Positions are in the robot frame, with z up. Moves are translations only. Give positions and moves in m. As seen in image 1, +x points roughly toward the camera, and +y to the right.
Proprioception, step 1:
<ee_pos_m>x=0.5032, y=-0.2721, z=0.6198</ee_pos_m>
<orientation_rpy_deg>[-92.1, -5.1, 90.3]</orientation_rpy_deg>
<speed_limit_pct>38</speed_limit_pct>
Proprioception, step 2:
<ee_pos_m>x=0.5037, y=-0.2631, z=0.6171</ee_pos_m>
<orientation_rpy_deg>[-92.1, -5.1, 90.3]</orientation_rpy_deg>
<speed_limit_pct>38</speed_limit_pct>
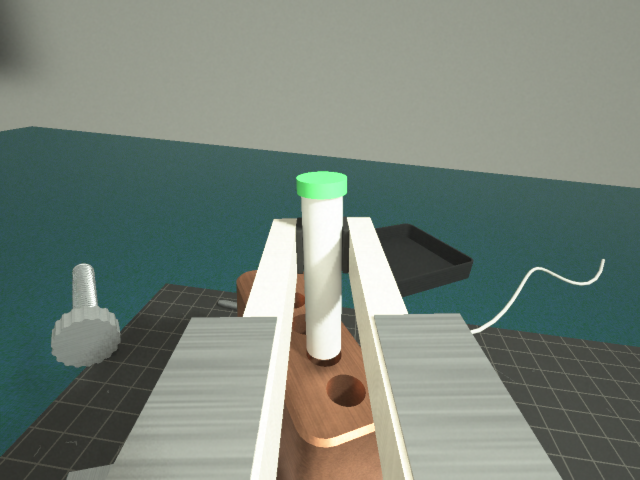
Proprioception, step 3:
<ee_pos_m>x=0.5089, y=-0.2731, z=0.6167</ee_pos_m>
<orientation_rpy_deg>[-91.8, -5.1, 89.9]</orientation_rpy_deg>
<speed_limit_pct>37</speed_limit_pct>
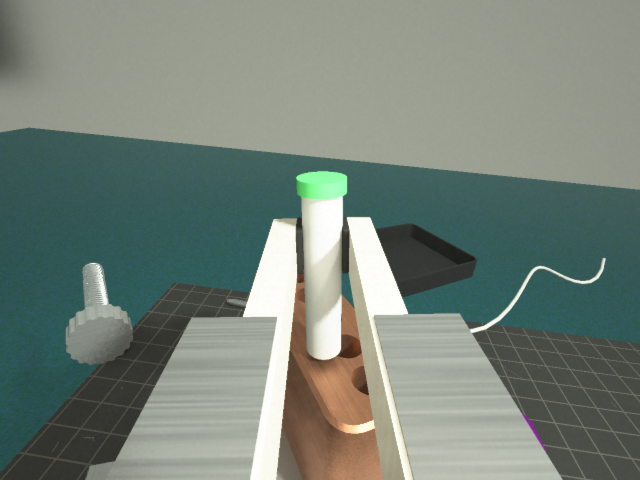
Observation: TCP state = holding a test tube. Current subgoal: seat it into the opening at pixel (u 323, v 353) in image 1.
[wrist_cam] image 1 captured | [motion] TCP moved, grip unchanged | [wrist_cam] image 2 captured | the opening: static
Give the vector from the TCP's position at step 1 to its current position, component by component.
x=0.0057, y=-0.0010, z=-0.0031
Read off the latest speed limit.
37%
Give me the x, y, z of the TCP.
x=0.5089, y=-0.2731, z=0.6167
